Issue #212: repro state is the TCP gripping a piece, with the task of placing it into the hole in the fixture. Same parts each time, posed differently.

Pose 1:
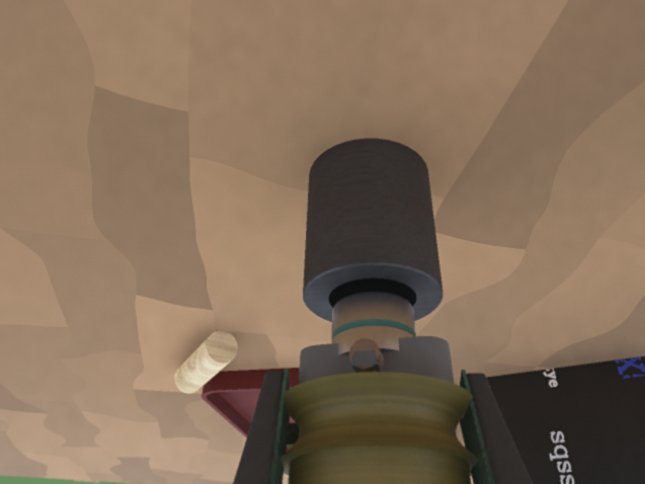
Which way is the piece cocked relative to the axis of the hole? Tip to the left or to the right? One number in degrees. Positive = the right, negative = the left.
0

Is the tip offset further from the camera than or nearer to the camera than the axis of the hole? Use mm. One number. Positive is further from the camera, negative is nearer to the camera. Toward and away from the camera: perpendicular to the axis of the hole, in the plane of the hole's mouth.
0.0
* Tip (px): (372, 309)

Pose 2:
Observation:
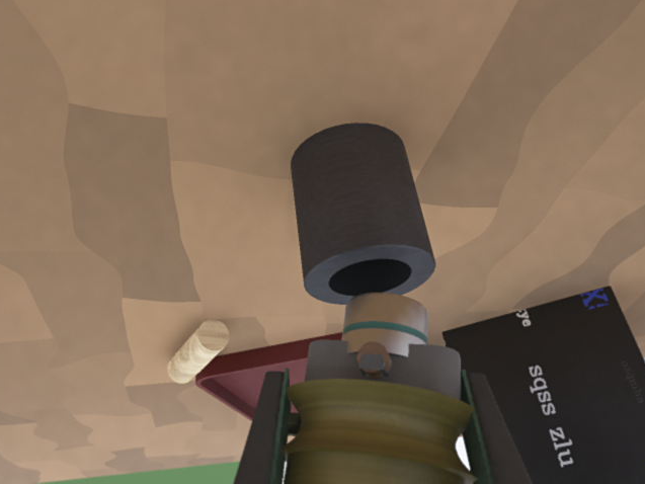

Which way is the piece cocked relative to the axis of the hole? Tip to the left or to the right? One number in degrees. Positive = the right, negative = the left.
15

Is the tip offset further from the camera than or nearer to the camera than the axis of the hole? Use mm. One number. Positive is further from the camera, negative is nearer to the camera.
-4.7
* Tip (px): (386, 308)

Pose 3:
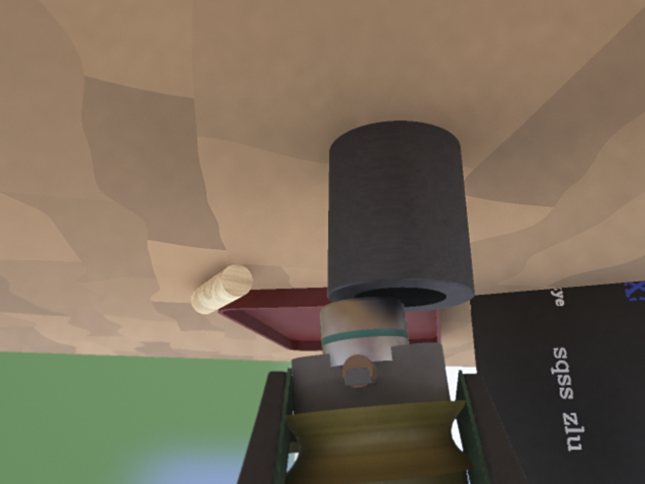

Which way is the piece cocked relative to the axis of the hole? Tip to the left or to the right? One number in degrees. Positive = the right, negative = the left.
-5
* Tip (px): (361, 306)

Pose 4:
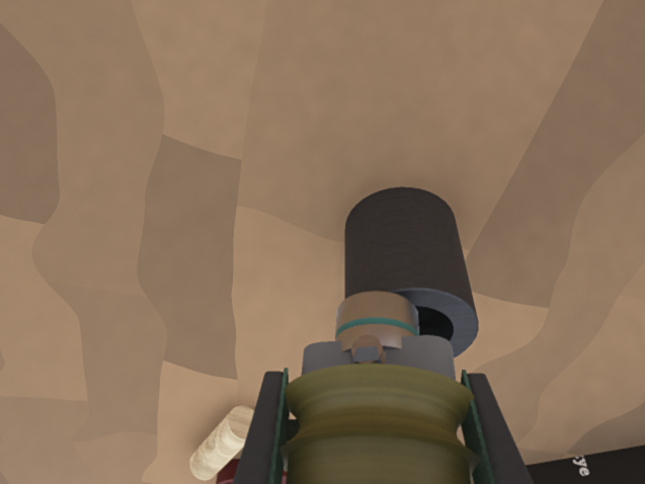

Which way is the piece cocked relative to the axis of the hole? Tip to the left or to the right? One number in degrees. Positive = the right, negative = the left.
3

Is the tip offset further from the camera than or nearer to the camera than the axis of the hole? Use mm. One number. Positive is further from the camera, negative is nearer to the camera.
-12.1
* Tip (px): (377, 311)

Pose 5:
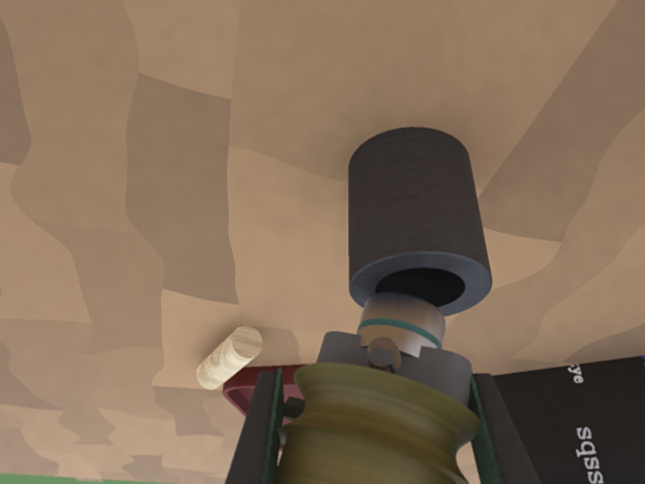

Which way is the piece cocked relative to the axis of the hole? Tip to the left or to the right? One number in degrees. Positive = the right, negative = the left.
15

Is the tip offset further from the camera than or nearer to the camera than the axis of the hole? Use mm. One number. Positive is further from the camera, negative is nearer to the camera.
2.6
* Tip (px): (405, 312)

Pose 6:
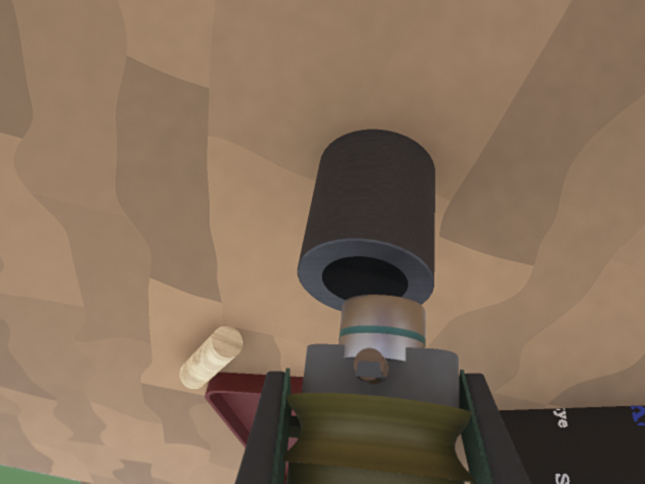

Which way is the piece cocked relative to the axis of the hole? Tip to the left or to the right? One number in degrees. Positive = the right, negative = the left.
-2

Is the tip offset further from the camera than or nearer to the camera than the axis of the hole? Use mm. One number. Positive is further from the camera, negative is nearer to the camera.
-2.1
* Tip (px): (383, 306)

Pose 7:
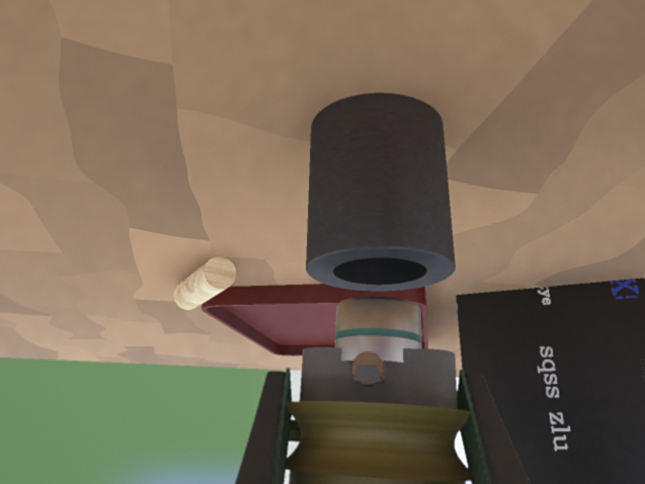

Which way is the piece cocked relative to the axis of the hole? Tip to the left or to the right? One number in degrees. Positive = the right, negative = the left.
2

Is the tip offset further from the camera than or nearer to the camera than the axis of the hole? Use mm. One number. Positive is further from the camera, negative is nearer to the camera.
6.0
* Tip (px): (378, 306)

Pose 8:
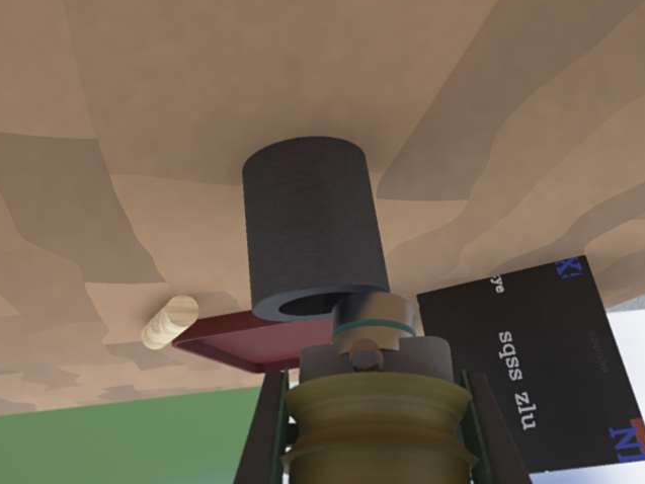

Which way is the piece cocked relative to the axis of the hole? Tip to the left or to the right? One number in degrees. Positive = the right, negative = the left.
8

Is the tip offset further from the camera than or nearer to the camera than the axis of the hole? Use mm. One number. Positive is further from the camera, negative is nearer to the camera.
-1.0
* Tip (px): (372, 309)
